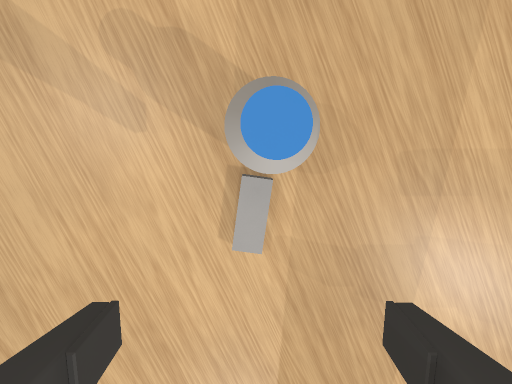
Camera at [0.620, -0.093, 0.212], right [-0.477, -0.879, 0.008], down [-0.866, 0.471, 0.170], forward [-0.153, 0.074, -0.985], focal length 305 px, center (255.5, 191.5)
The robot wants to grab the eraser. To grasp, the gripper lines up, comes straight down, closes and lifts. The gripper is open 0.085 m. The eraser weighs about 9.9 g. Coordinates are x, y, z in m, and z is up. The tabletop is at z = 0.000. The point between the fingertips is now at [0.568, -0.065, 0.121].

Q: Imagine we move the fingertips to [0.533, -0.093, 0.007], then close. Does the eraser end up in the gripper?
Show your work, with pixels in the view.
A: Open fingertips: [252, 248] and [373, 249]
Their height above the table: 0.007 m
Way in: a finger hits the eraser at [252, 240].
Answer: No

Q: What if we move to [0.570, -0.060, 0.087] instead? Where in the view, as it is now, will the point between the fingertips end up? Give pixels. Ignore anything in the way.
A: [241, 276]

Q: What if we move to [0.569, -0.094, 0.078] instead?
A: [310, 237]

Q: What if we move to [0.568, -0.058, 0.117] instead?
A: [235, 323]
